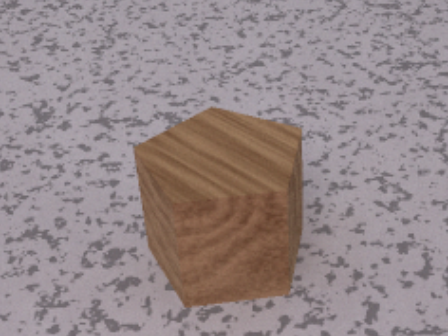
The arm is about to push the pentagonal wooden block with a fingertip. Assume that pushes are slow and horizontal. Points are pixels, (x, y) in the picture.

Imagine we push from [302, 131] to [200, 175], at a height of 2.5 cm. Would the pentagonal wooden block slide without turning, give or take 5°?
No
